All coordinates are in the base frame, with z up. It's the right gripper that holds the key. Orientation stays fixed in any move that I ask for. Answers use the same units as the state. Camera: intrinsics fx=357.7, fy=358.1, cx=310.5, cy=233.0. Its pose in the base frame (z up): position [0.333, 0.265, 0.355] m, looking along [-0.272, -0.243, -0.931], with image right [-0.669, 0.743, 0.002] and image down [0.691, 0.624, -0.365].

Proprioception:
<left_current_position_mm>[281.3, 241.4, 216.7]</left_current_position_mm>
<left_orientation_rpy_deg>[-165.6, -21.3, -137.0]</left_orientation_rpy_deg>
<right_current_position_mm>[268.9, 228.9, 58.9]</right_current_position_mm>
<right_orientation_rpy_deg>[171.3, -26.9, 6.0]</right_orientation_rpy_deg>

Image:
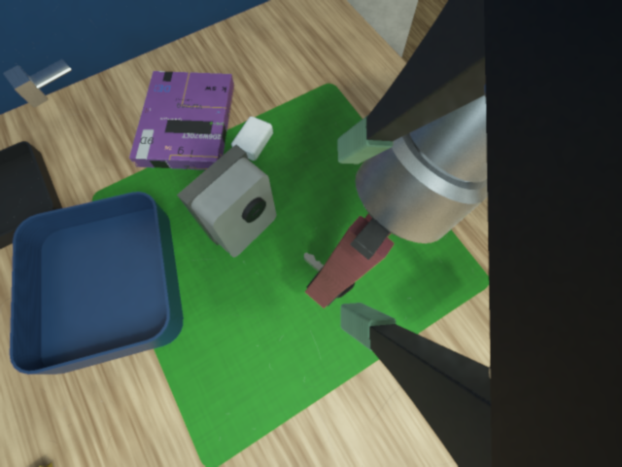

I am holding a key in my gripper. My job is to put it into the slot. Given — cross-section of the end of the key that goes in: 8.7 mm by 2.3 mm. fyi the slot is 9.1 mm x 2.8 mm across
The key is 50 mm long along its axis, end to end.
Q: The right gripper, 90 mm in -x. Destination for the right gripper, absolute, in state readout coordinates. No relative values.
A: [178.9, 228.9, 58.9]
